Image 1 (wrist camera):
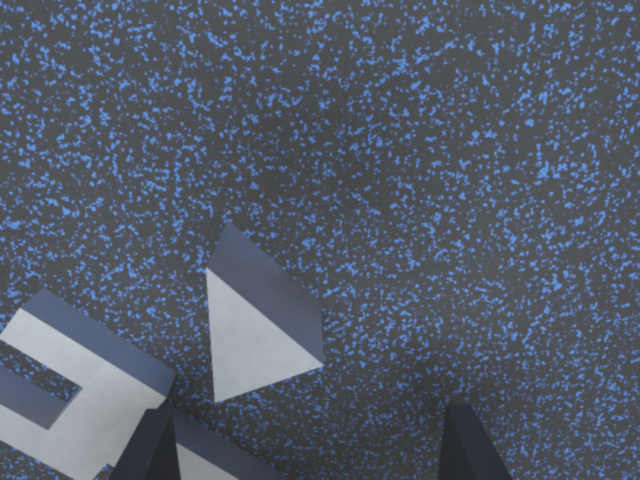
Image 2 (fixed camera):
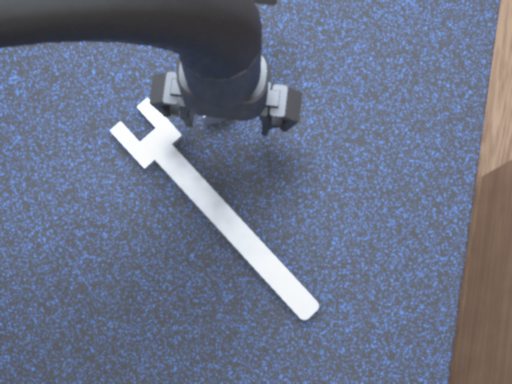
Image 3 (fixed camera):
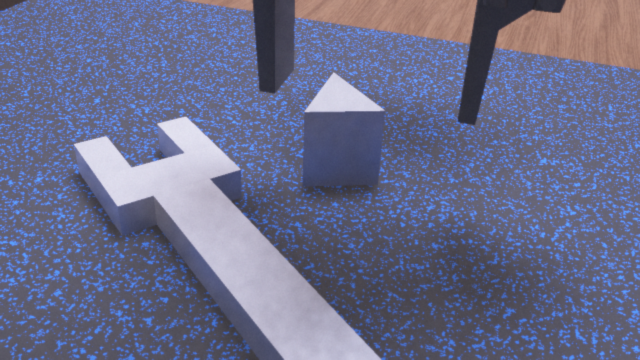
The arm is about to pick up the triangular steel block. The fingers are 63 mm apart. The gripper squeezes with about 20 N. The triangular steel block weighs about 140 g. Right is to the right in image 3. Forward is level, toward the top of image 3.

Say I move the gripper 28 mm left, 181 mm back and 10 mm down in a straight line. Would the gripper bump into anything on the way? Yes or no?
No
